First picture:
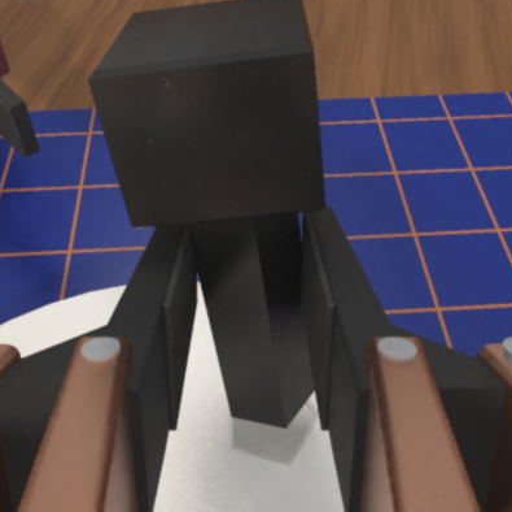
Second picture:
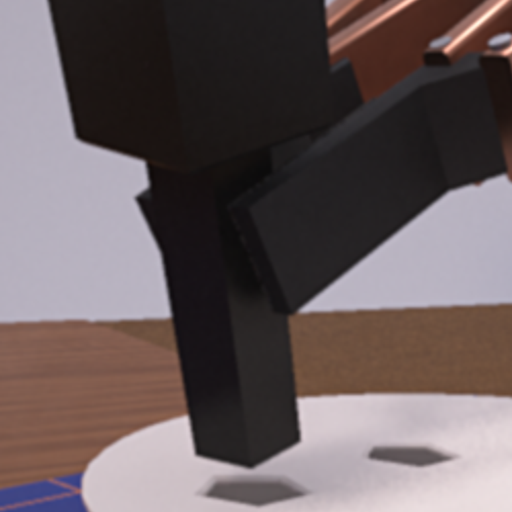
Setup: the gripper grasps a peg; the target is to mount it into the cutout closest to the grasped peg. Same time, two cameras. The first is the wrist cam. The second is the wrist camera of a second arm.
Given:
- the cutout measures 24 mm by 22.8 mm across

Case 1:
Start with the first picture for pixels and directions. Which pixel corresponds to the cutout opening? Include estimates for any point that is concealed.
[270, 415]
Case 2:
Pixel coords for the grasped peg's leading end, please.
[270, 393]
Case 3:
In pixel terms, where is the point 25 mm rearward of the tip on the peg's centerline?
[258, 323]
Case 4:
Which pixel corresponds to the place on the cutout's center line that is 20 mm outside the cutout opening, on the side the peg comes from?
[272, 384]
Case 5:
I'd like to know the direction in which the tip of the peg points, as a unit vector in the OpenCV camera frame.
[0.13, 0.83, 0.53]
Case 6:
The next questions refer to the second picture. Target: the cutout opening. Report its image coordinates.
[252, 488]
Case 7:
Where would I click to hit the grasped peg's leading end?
[247, 444]
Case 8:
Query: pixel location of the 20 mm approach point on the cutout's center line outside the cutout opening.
[253, 399]
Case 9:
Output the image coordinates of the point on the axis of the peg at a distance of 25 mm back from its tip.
[233, 339]
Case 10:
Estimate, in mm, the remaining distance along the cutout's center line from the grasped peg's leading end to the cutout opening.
10.3 mm
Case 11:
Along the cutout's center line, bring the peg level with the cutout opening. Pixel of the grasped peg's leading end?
[247, 490]
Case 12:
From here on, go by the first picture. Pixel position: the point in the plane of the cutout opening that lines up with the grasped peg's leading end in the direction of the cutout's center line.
[269, 409]
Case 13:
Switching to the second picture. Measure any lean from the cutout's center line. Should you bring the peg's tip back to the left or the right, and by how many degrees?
The left, 7°
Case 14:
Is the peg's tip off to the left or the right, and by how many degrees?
The right, 7°
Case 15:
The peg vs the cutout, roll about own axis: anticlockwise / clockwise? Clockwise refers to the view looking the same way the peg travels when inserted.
clockwise
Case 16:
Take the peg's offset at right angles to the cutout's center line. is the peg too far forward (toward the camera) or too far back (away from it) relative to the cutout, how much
too far forward, 1.2 mm
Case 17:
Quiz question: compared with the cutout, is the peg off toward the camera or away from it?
Toward it
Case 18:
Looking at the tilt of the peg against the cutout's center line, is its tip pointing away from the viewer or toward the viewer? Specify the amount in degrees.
16° away
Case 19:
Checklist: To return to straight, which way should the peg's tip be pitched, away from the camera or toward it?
The tip should be pitched 16° toward the camera.
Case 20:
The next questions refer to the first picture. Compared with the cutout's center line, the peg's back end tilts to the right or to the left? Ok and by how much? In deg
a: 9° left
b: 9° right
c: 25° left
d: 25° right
a
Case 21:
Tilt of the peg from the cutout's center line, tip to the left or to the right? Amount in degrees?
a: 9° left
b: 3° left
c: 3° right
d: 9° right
d
